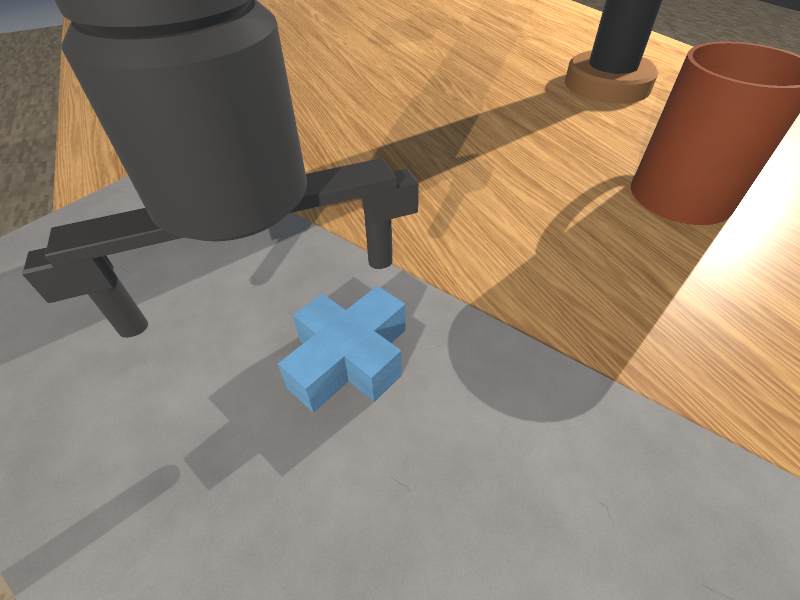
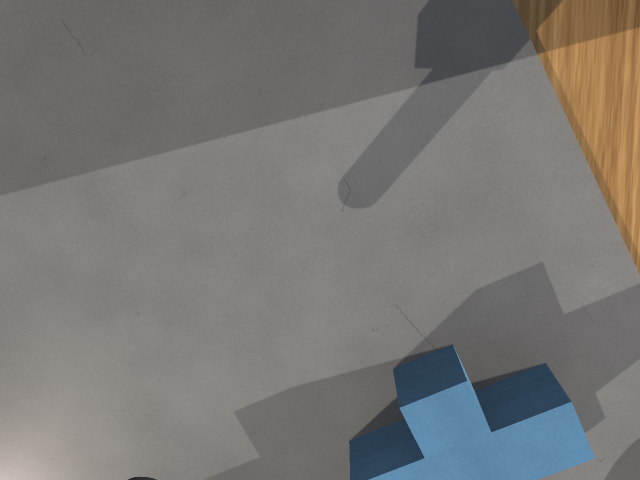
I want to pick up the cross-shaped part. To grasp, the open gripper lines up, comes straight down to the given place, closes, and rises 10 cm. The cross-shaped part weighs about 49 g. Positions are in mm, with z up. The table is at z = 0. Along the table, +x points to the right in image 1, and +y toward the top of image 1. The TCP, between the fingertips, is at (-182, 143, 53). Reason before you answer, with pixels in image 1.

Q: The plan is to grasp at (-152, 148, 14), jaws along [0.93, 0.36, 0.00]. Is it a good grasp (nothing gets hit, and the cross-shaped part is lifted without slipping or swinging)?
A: Open fingertips: (243, 363) and (426, 308)
Their height above the table: 14 mm
Way in: clear.
The fingers overlap it by 9 mm from their tips.
Width at the pads: 52 mm
Once gripped, the pads press on it about 20° from head-on.
Weight: about 49 g
Center of mass: (347, 345), 9 mm horizontally from the middle of where it's gripped
The pads can hold that.
Answer: Yes.
